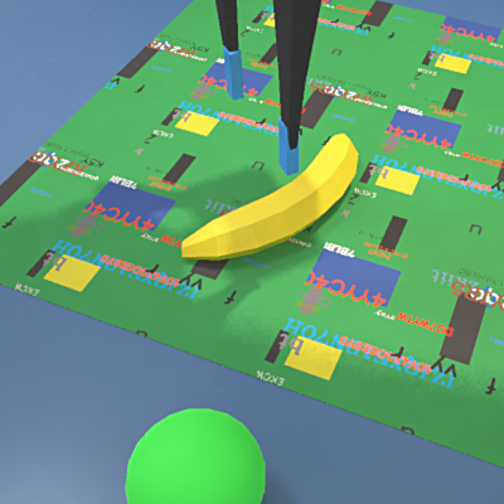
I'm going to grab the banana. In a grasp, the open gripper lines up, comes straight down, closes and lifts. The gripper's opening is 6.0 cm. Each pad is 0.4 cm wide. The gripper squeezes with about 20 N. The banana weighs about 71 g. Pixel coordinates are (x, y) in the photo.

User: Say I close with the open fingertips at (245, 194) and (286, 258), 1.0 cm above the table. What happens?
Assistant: It's held firmly, and lifts cleanly.
